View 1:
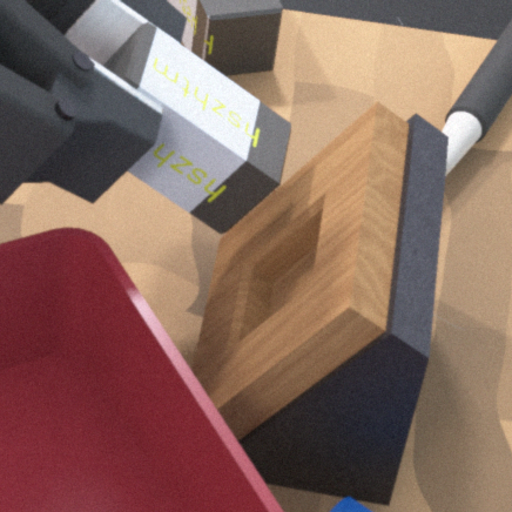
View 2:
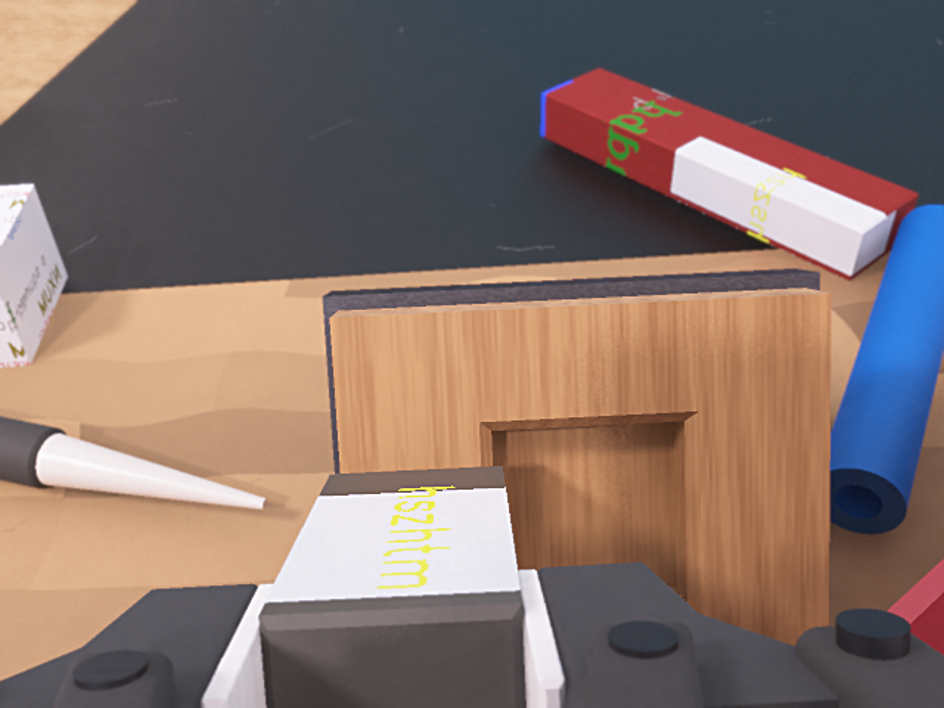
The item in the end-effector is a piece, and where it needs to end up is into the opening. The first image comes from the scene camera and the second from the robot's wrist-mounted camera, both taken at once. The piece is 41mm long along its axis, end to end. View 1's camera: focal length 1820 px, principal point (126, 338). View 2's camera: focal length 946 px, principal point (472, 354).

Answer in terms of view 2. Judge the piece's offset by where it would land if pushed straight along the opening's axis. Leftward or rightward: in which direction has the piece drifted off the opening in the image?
Leftward
